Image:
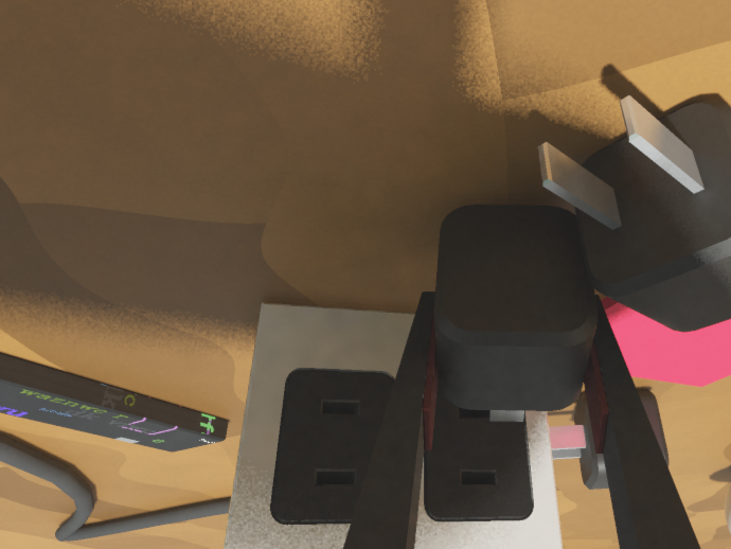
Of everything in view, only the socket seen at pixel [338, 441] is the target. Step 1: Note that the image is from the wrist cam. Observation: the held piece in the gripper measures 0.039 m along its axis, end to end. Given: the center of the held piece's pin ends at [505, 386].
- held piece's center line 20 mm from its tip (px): [509, 331]

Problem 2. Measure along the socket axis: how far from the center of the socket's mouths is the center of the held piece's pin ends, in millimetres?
Can't tell exactly from nearly end-on: about 3 to 18 mm. A side view would settle it.
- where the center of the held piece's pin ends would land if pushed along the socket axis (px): [485, 406]

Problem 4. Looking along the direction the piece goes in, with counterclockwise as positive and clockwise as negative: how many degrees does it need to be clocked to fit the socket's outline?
6°

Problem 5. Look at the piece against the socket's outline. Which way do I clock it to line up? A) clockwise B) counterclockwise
B

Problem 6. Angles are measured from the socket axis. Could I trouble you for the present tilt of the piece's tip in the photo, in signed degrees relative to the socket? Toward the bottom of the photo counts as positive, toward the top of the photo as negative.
+9°

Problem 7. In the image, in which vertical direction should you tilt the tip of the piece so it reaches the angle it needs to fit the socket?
Up

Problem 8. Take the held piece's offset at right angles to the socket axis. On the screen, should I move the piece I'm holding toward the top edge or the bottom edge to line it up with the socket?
bottom

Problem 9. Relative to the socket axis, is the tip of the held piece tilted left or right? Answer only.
right

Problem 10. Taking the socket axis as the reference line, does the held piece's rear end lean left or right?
left
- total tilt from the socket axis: 19 degrees
